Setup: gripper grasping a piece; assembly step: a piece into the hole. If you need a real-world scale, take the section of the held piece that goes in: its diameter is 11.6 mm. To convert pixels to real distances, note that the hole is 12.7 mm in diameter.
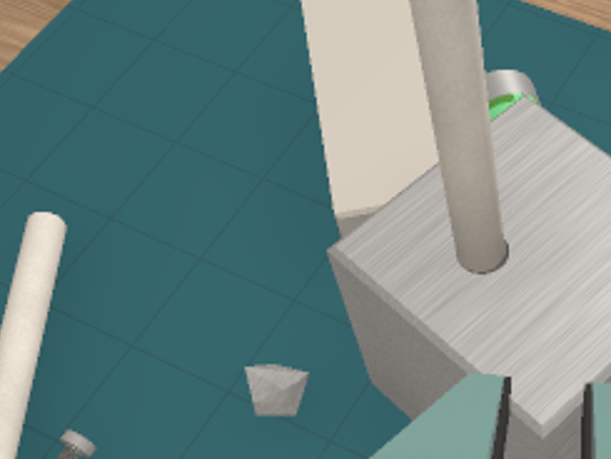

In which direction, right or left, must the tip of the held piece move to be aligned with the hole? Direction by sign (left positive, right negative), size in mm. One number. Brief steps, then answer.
Tip at [481, 254], hole at [482, 252]
Gap along the axis ≈ 0.3 mm
Pushed straight in, it lands at [481, 254]
Its miss has a component of 1.9 px left
Scale that way ≈ 4.19 px/mm
Offset = 1.9 / 4.19 = 0.5 mm
Answer: -0.5
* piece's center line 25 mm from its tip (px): [470, 185]
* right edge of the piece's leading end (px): [502, 251]
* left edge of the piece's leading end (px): [459, 256]
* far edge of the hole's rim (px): [480, 230]
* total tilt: 2°
